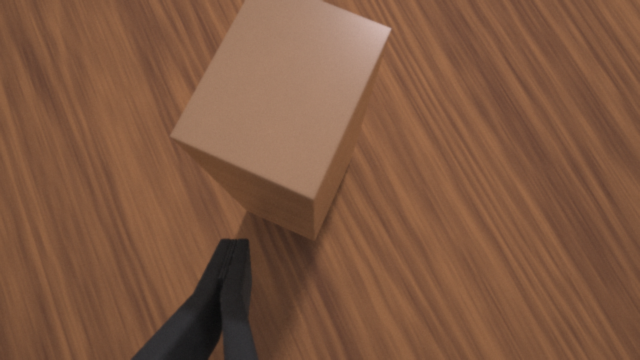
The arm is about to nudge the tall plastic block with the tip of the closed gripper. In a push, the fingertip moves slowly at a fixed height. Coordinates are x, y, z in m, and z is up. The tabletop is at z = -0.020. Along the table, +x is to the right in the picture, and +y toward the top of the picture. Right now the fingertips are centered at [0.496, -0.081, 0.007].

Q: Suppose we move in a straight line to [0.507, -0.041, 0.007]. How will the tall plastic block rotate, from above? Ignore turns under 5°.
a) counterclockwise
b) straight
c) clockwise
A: c
